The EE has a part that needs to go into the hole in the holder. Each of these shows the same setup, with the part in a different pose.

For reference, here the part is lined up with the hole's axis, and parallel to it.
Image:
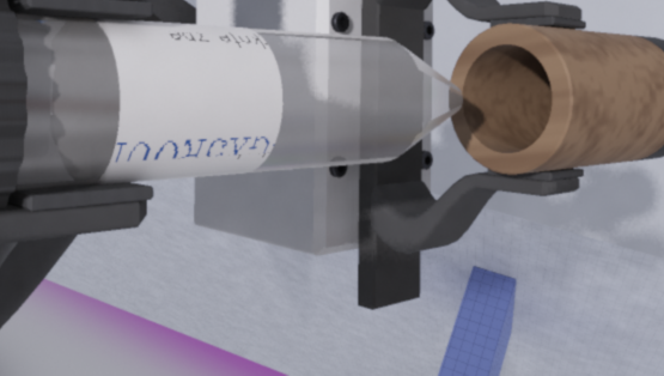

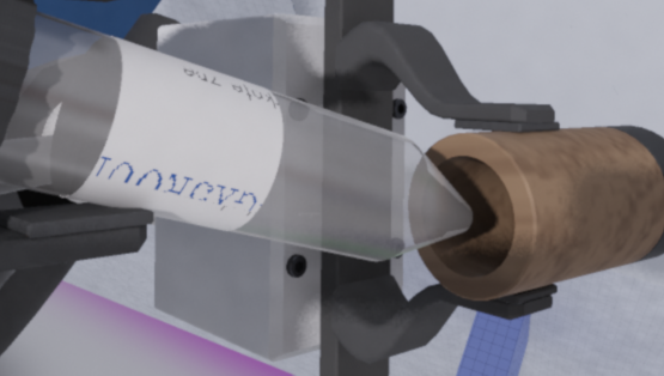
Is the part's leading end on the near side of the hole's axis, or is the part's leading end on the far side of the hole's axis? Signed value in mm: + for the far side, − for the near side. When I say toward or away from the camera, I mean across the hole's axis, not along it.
0.0
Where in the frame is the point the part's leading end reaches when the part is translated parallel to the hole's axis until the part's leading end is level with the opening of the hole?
[465, 217]
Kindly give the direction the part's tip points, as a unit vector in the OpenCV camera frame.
[0.78, 0.28, 0.56]

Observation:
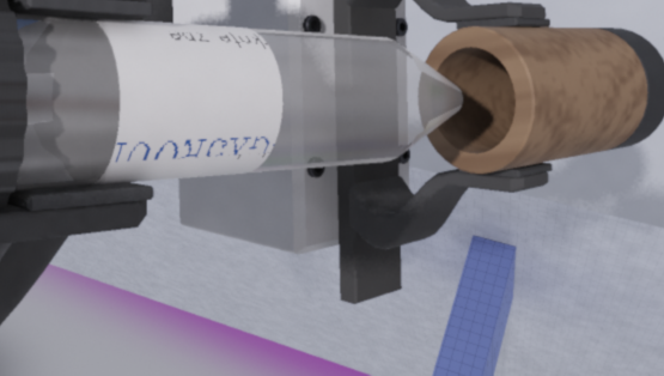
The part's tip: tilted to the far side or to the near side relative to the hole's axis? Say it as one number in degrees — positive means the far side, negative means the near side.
0.0
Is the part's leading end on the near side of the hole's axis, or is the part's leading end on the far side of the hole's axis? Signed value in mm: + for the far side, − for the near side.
-6.5
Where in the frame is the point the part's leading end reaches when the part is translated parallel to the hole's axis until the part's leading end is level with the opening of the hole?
[497, 95]
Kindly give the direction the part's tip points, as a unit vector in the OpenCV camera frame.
[0.77, 0.00, 0.64]

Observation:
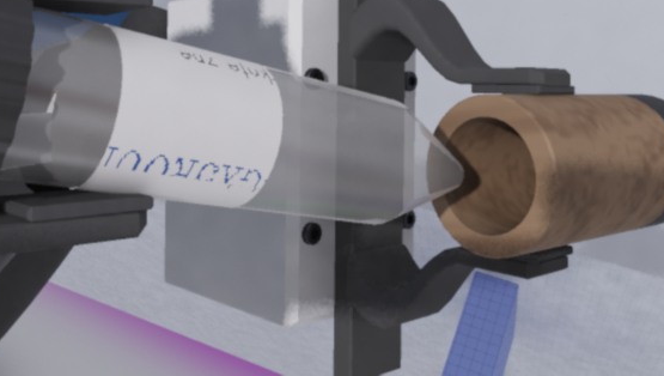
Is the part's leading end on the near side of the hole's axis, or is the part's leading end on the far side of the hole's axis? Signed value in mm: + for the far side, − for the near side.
+3.9
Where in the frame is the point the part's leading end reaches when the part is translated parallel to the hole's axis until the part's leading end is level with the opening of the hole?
[467, 173]
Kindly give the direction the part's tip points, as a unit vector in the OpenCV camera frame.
[0.77, 0.19, 0.61]

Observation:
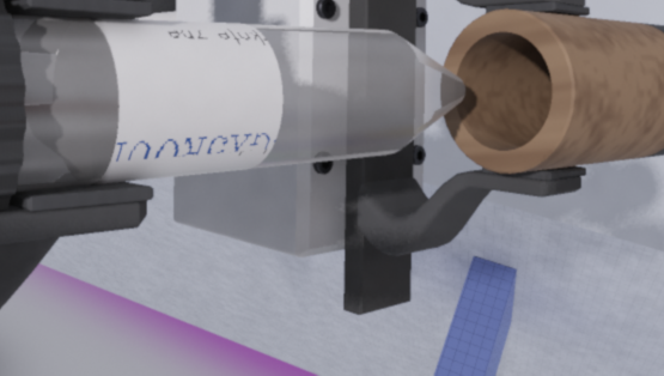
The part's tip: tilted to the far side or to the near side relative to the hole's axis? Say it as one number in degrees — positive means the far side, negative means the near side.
-0.4
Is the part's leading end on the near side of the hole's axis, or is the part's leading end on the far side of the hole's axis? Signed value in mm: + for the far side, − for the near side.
+6.5
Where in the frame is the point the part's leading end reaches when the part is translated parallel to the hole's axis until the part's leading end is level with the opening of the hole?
[471, 90]
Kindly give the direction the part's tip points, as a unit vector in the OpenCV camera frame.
[0.77, -0.02, 0.63]
